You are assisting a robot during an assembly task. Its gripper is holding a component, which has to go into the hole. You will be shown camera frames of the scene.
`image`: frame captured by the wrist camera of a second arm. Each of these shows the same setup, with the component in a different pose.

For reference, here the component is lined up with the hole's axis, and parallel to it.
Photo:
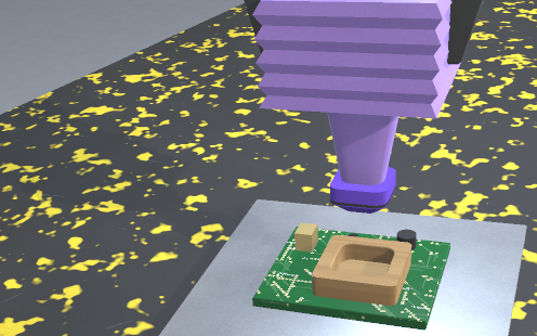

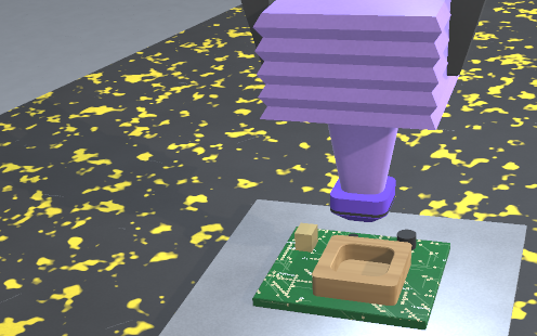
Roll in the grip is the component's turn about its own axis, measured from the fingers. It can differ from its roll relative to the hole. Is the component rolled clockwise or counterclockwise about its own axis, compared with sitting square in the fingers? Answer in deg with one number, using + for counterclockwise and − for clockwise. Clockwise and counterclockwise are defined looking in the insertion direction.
0
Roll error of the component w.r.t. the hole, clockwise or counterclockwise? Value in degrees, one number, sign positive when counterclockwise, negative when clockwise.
0
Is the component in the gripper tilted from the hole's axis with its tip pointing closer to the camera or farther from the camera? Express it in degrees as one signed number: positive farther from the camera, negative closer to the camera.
0
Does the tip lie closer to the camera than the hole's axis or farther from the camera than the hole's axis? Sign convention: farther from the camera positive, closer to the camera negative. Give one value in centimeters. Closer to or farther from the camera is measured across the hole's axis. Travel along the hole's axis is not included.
0.0
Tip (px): (362, 214)
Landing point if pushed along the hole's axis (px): (362, 259)
